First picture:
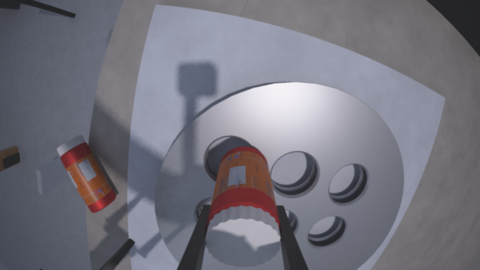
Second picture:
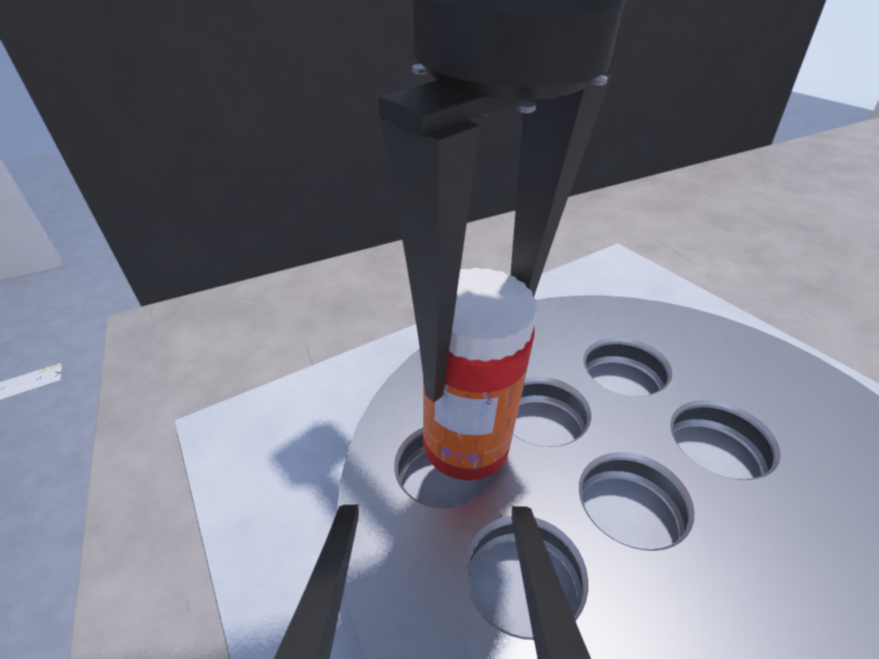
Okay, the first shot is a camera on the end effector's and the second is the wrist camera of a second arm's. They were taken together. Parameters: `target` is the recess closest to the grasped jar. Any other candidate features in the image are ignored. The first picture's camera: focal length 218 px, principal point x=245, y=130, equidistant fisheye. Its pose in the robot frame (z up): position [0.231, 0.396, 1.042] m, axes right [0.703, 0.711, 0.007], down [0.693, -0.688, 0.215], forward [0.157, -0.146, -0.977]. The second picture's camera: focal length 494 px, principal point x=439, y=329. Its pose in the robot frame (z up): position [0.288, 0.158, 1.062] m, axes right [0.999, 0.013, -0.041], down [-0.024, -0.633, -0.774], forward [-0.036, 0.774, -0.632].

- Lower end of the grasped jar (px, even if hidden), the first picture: x=244, y=167
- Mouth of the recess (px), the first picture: x=230, y=162
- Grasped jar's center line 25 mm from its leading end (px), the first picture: x=243, y=180
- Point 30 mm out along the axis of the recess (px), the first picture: x=228, y=173
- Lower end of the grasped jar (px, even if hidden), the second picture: x=466, y=443
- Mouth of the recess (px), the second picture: x=444, y=462
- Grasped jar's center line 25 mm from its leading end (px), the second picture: x=468, y=416
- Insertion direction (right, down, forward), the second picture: [0.04, 0.77, 0.63]
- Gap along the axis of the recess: 7 mm
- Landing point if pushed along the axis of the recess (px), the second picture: x=466, y=450
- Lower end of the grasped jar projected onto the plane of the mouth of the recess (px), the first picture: x=244, y=165
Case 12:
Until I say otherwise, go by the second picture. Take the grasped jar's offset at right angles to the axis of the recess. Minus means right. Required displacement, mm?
13 mm
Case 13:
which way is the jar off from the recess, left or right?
right
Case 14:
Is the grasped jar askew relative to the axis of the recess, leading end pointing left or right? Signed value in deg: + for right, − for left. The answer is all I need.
-3.7
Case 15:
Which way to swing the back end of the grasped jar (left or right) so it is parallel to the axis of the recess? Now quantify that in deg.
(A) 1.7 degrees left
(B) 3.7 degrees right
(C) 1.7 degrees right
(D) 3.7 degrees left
D
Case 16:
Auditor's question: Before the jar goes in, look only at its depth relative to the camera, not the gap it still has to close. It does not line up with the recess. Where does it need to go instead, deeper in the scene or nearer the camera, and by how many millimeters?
Nearer the camera, 8 mm
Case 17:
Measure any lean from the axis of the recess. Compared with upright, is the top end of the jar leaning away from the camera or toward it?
toward
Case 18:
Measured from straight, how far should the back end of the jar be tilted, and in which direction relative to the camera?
4.3°, away from the camera
